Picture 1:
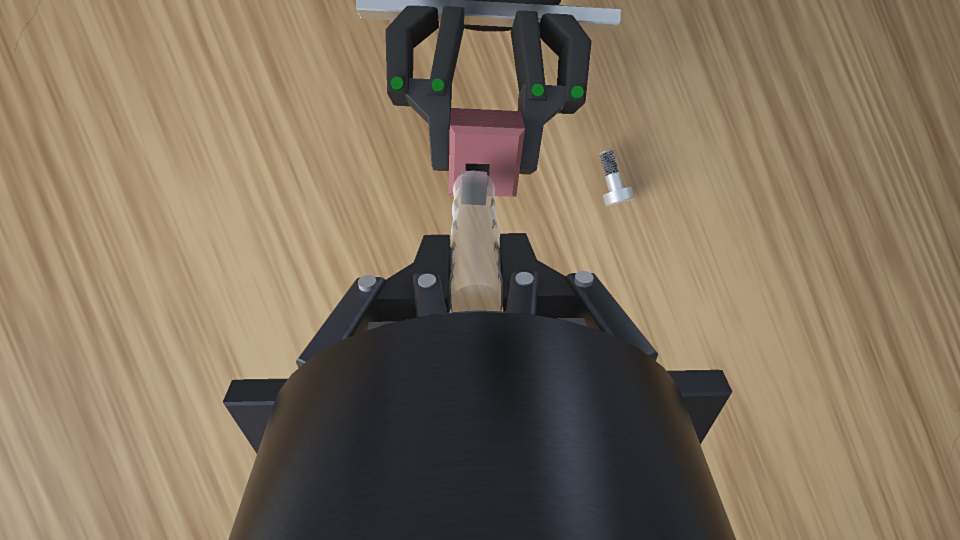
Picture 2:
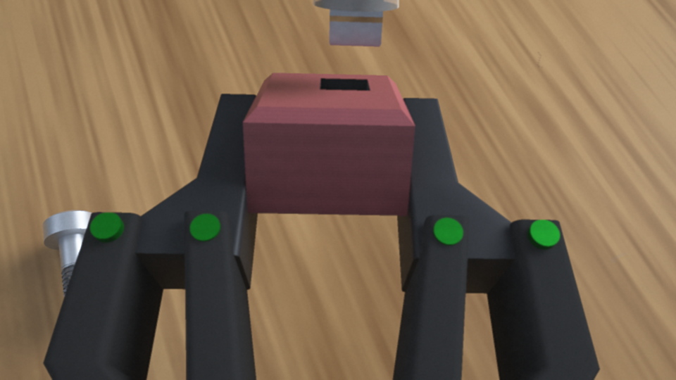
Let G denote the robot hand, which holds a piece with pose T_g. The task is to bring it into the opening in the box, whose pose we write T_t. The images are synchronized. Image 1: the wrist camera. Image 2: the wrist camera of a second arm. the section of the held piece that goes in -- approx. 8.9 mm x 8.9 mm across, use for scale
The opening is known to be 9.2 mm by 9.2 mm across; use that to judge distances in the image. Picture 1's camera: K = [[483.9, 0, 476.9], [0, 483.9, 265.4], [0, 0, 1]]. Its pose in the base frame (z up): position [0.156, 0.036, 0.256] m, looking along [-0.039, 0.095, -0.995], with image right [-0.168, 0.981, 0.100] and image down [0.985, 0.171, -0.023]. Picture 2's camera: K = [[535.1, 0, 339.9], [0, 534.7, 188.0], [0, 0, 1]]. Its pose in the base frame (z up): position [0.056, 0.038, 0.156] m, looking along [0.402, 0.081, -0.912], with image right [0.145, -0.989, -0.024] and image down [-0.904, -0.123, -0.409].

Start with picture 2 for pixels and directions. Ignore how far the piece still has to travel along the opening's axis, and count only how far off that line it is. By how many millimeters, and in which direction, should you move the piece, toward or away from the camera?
2 mm away from the camera
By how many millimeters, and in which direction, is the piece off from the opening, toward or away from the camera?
2 mm toward the camera
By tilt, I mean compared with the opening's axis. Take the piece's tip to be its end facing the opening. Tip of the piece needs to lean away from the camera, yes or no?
No
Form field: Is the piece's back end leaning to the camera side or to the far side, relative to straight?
The back end leans 3° to the camera side.
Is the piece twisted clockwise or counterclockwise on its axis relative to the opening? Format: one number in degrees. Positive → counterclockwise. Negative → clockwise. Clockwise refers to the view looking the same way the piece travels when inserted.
-1
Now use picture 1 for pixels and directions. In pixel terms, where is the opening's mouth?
[477, 174]
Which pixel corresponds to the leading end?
[473, 181]
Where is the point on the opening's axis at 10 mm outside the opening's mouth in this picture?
[477, 188]
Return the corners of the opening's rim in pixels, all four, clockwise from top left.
[465, 163], [490, 164], [488, 185], [464, 184]
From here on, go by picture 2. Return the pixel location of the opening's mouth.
[344, 84]
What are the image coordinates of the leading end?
[354, 40]
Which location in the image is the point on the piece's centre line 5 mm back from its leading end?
[355, 11]
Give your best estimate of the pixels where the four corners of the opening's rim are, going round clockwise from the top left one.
[320, 78], [367, 79], [370, 90], [319, 89]
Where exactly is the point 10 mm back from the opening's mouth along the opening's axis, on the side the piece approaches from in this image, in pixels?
[346, 29]
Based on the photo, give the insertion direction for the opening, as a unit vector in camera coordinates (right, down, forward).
[-0.03, 0.91, 0.41]
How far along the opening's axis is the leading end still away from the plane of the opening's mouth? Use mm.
8 mm
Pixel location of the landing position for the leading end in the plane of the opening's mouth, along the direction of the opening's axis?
[352, 86]
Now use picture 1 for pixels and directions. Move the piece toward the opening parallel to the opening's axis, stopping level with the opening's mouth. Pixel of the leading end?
[473, 170]
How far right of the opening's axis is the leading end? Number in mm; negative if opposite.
-1
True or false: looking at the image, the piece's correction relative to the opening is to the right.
True
